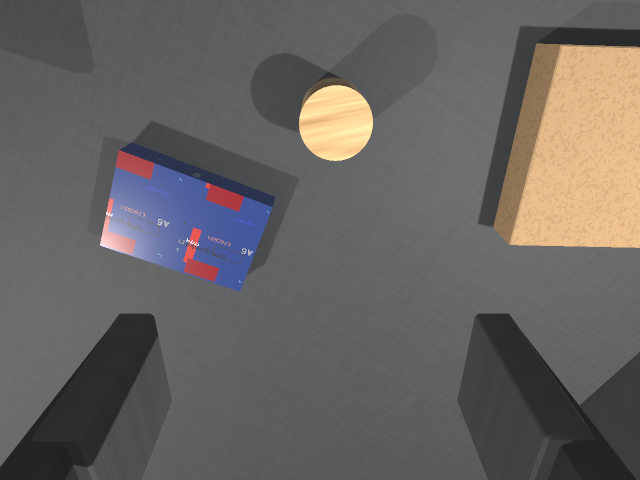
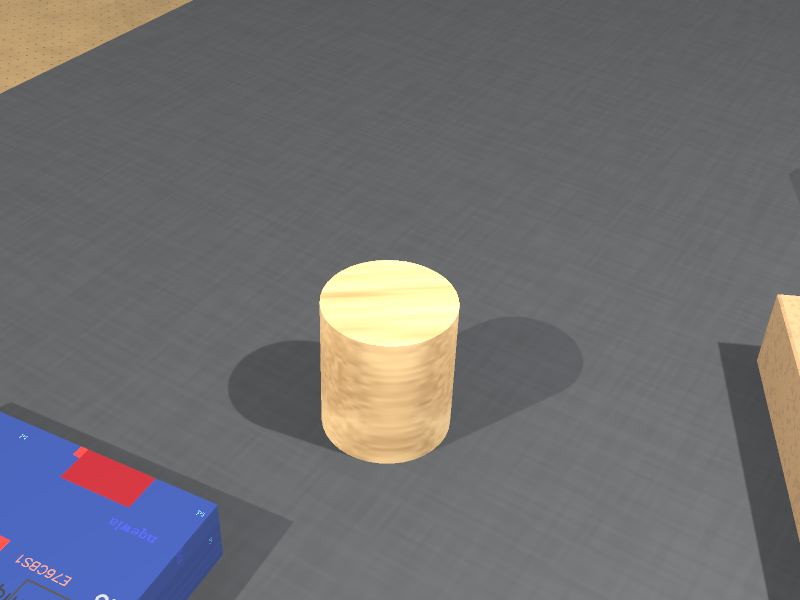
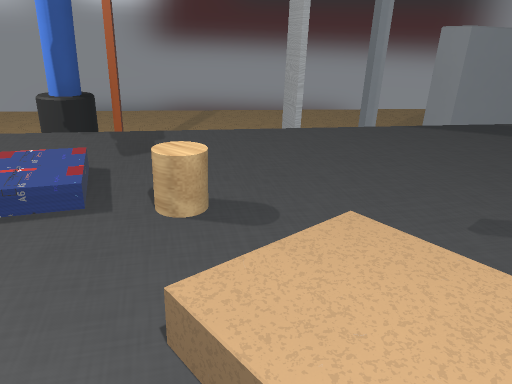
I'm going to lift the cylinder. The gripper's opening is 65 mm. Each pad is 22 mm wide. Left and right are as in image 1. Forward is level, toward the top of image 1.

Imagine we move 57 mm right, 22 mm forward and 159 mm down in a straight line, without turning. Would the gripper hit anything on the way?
Yes.
